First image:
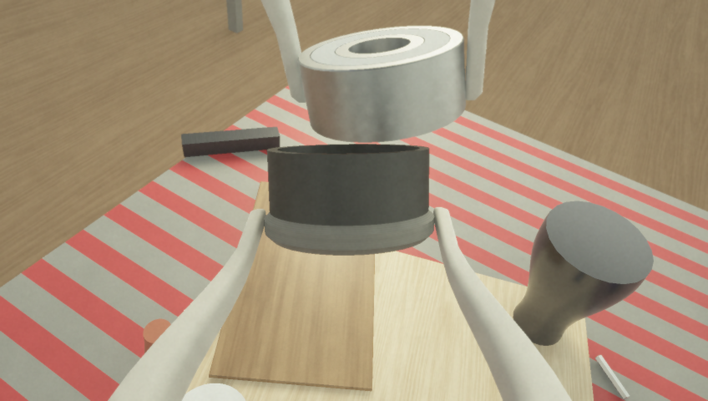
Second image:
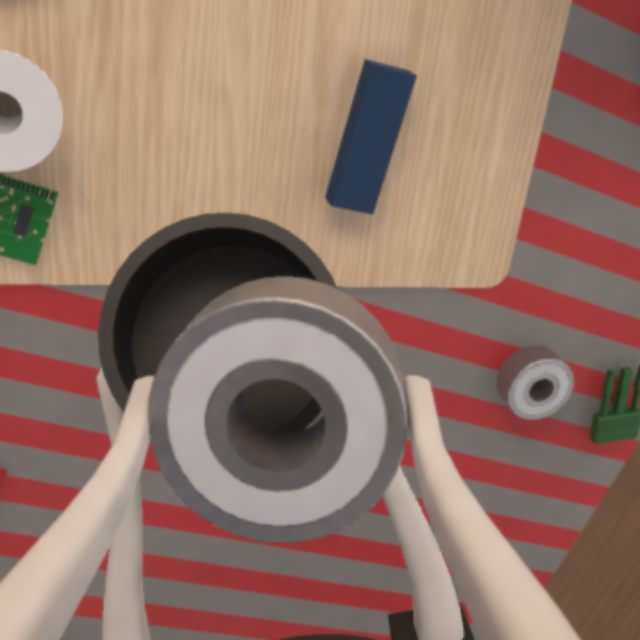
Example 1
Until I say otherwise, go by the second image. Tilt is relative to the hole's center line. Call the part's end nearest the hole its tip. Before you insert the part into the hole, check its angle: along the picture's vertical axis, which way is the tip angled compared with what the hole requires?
Up
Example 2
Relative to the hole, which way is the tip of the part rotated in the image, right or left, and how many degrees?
Right, 4 degrees
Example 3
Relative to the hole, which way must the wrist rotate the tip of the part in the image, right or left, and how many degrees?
Left, 4 degrees
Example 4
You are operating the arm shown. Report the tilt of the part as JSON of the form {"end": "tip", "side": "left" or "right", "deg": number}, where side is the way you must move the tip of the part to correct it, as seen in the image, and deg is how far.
{"end": "tip", "side": "left", "deg": 4}
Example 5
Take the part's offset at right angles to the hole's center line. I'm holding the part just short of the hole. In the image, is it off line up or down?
down
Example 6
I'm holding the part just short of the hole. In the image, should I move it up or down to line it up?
up
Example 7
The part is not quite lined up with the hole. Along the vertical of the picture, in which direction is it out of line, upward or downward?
Downward
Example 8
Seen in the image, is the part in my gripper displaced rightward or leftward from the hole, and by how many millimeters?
Rightward, 11.6 mm
